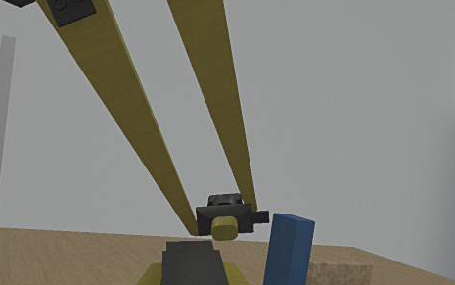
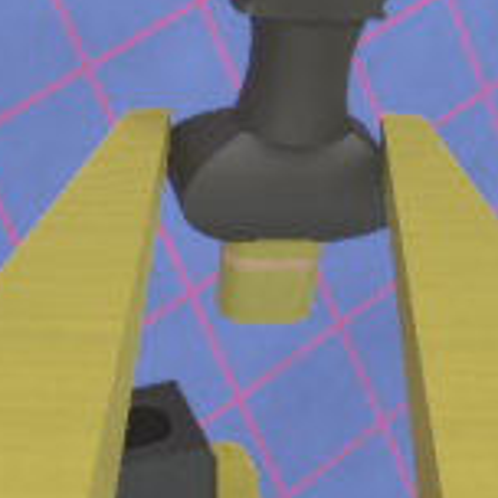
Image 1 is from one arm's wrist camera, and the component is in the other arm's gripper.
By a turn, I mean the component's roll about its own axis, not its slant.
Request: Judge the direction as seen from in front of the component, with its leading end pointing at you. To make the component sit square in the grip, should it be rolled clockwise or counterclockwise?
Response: Counterclockwise
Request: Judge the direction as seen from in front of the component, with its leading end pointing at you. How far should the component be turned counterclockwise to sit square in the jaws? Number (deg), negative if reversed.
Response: 16
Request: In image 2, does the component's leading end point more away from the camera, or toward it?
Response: Away
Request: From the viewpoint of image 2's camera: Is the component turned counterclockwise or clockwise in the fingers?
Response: Counterclockwise
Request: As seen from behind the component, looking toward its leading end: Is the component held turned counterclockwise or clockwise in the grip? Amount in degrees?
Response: Counterclockwise, 16 degrees
